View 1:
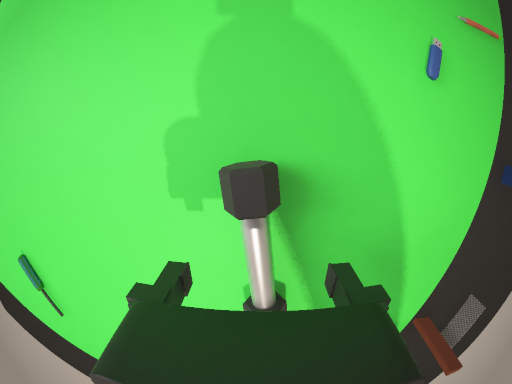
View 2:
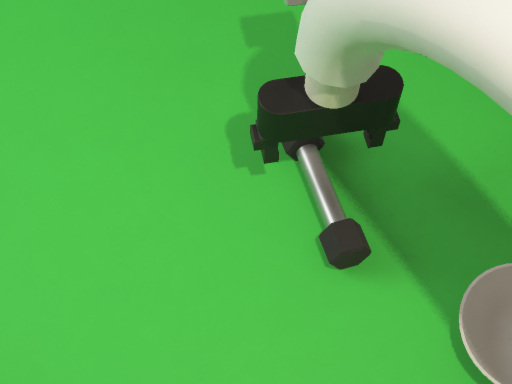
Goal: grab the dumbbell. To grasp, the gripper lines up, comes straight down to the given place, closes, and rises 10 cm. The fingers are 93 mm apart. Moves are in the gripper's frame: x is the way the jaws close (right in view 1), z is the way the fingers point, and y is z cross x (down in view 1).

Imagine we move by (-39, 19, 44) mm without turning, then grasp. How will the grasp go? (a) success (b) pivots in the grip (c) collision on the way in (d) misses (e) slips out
c
